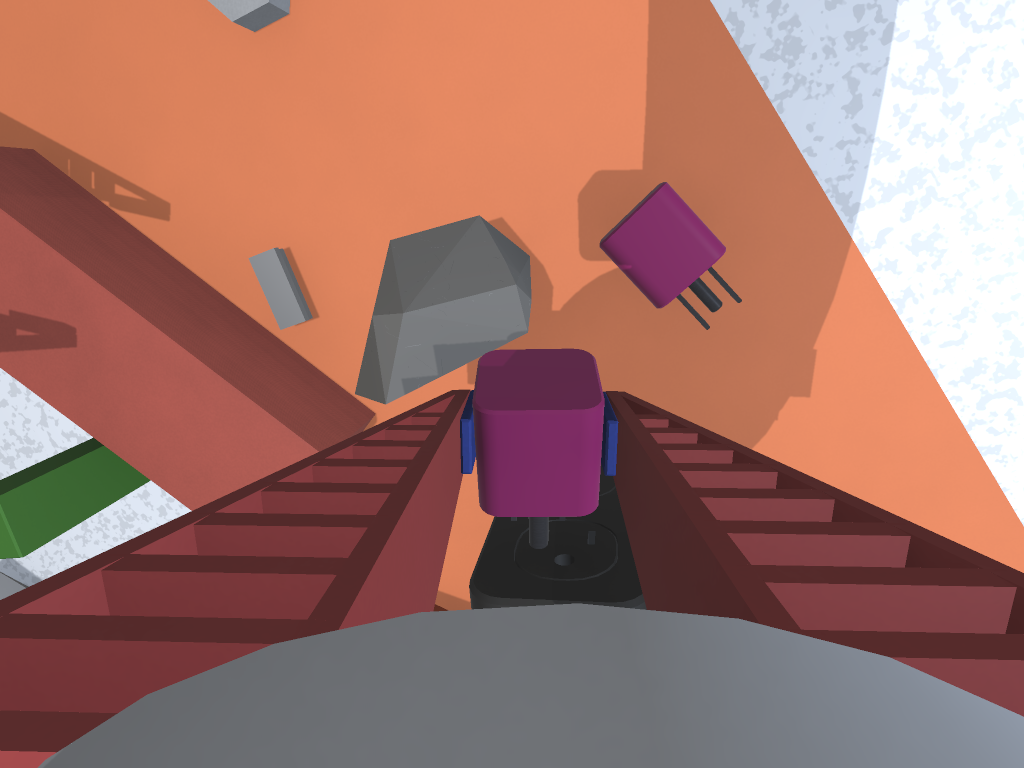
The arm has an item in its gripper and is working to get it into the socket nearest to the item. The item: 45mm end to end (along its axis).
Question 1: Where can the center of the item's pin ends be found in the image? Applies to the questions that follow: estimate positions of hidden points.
(538, 527)
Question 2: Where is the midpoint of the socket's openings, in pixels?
(566, 547)
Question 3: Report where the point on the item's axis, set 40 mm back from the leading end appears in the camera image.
(537, 395)
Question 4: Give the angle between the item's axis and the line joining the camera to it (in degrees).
47.0°
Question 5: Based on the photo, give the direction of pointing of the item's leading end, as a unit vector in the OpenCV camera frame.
[0.03, 0.87, 0.50]
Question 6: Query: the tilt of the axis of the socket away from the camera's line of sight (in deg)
58.5°
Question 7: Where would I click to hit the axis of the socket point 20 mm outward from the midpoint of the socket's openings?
(562, 477)
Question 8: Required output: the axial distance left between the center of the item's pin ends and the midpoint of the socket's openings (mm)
6.6 mm
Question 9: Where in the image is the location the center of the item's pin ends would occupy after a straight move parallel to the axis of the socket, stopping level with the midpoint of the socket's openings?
(539, 549)
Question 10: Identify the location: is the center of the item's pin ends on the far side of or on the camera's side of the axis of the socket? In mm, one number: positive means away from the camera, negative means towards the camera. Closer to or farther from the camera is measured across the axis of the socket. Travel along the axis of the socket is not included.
-0.6
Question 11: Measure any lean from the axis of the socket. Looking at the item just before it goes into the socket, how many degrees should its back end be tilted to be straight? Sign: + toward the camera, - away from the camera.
-13.4°
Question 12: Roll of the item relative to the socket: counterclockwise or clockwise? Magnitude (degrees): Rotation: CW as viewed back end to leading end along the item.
Counterclockwise, 7.7°
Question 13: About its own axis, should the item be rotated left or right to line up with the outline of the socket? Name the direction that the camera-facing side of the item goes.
Left
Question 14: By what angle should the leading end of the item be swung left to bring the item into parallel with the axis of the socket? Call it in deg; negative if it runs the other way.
-2.9
